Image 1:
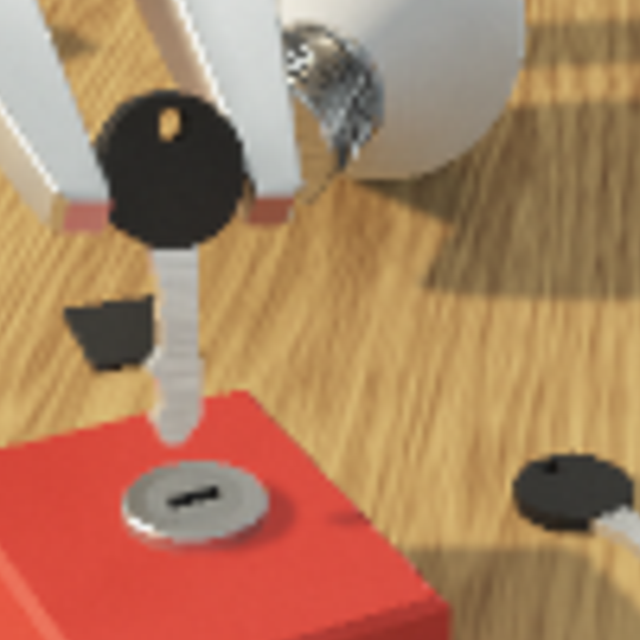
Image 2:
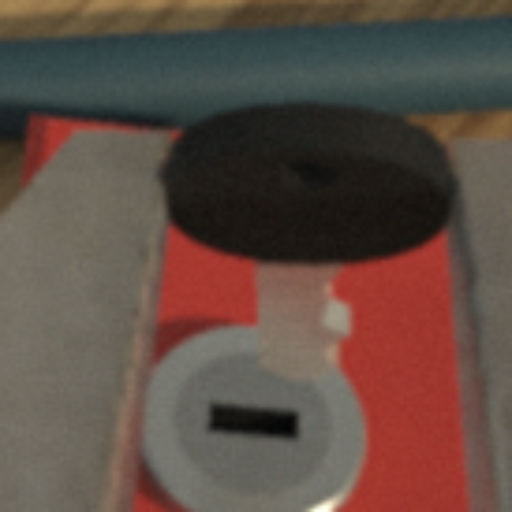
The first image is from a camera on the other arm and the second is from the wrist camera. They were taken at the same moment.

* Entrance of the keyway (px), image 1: x=194, y=497
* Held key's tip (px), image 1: x=171, y=442
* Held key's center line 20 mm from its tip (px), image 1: x=170, y=287
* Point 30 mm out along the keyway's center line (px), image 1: x=181, y=291
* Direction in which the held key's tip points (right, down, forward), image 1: [-0.06, 0.92, 0.40]
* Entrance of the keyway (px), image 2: x=253, y=421
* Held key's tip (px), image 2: x=304, y=366
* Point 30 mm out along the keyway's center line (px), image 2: x=317, y=201
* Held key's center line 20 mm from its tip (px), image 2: x=306, y=270
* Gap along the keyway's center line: 9 mm
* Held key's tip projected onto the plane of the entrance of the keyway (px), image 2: x=285, y=426
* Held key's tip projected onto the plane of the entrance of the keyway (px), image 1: x=175, y=501

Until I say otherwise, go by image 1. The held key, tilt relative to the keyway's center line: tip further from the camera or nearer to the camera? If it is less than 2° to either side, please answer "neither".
Nearer

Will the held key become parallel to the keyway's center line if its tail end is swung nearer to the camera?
Yes

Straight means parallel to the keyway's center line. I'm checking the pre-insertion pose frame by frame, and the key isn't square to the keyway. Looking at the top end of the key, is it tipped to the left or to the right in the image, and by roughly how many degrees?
To the right, about 4°

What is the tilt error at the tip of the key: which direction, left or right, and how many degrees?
Left, 4°

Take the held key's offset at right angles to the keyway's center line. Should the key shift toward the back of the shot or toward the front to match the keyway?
Toward the back

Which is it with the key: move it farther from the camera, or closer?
Move it farther from the camera, 1 mm.

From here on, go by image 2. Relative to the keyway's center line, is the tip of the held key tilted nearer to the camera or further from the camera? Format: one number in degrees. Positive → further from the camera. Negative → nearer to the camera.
15

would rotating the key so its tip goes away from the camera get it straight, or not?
no
